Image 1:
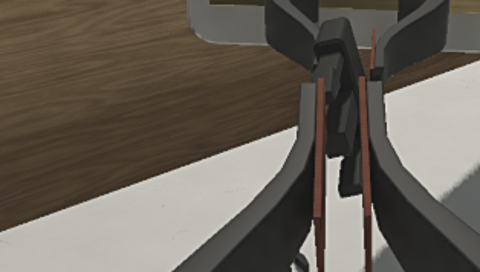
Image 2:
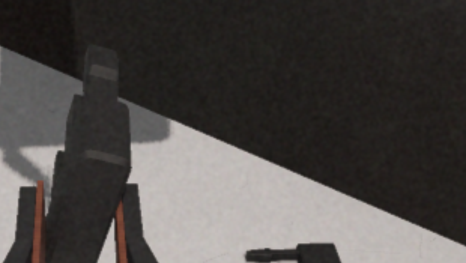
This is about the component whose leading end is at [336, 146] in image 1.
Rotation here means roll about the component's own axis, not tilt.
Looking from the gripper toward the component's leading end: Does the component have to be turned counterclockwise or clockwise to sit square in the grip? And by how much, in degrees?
16.6° counterclockwise
